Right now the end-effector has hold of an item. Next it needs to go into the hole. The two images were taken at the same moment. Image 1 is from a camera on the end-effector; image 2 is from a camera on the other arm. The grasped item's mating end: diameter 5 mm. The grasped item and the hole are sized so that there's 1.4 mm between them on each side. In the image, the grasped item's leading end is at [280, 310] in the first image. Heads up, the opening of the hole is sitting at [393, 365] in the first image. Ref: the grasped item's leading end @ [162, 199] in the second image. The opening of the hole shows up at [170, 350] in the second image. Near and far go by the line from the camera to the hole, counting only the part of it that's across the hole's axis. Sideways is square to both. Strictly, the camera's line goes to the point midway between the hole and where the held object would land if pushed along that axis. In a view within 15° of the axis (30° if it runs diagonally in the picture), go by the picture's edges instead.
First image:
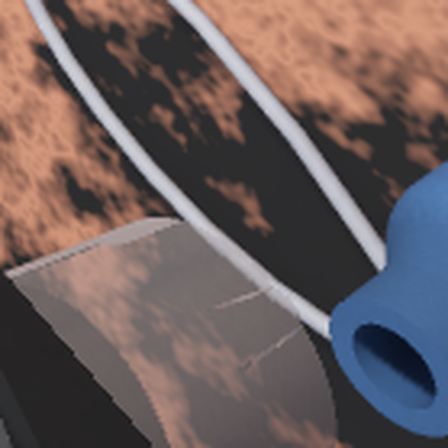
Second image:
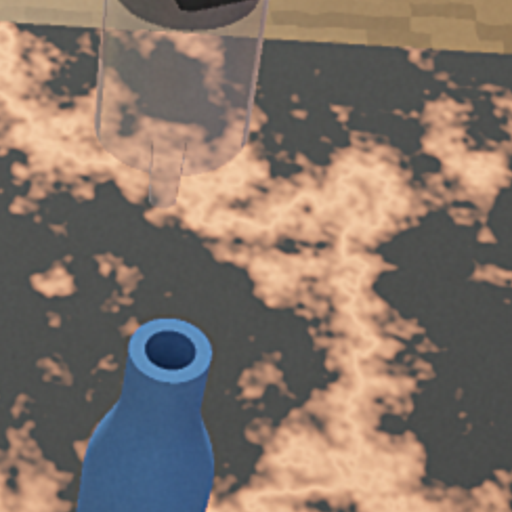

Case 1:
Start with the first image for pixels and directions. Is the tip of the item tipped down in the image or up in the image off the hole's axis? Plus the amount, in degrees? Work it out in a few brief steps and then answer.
Tip at [280, 310]
20 mm back along its center line: [178, 363]
If it were straight, that would be at [182, 382]
The difference has a component of 16.8 px up in the image
At about 15.05 px/mm, that's 16.8 / 15.05 = 1.1 mm
Its rear end leans asin(1.1 / 20) = 3° that way, so its tip points down in the image
So: 3 degrees down
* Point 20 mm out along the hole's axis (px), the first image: [312, 437]
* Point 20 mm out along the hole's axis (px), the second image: [186, 263]
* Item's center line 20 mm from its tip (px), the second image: [174, 93]
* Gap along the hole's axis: 21.0 mm
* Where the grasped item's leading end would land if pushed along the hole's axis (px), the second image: [147, 291]
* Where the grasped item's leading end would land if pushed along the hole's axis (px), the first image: [366, 247]
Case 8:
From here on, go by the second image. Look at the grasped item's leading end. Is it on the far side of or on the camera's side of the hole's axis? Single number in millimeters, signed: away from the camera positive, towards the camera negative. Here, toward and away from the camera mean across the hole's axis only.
10.9
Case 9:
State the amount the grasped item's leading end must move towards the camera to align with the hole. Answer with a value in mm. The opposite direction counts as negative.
10.9
